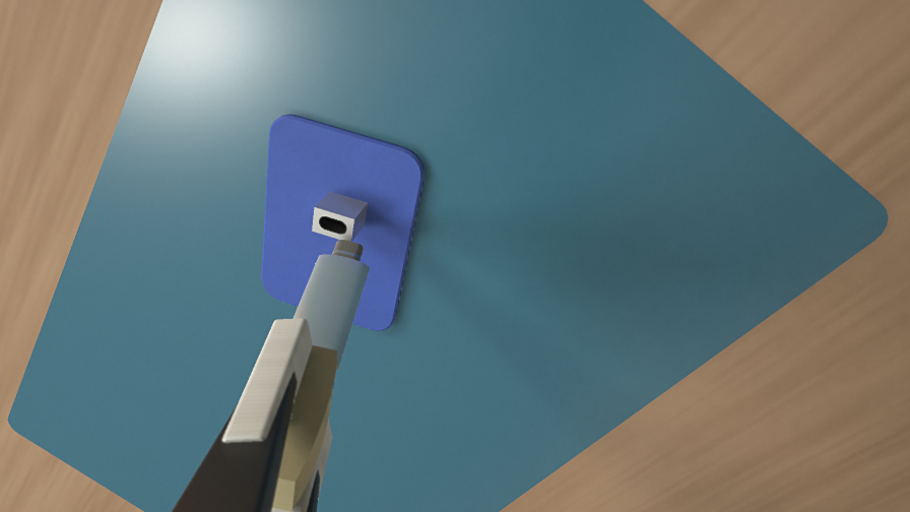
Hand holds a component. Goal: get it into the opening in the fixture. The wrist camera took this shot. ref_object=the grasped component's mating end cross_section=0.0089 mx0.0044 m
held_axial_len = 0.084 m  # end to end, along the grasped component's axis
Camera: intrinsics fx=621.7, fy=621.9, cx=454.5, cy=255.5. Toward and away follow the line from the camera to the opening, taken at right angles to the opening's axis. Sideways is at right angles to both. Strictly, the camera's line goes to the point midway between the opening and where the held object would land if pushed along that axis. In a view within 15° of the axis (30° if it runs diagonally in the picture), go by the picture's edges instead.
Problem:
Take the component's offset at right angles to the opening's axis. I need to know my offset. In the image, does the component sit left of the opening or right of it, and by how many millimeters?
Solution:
Right of it, 8.4 mm

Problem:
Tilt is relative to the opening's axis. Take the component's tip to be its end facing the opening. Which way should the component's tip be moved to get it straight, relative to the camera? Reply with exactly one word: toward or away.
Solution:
away

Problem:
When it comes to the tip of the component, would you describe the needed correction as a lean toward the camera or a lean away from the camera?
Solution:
Away

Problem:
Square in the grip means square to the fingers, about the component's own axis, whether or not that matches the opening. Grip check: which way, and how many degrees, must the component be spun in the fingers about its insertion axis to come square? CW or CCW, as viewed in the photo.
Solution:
CCW 17°

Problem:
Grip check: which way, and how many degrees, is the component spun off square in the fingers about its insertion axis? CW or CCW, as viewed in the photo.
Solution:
CW 17°

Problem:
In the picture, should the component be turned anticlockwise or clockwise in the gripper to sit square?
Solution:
anticlockwise

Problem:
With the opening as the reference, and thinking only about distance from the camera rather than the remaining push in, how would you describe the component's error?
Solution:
Further from the camera than the target

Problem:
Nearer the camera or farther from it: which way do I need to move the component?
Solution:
Nearer the camera.

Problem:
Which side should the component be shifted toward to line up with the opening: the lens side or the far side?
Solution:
the lens side

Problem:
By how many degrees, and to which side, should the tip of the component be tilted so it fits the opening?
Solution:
12° to the right

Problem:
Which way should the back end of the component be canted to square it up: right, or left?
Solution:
It should be canted left.
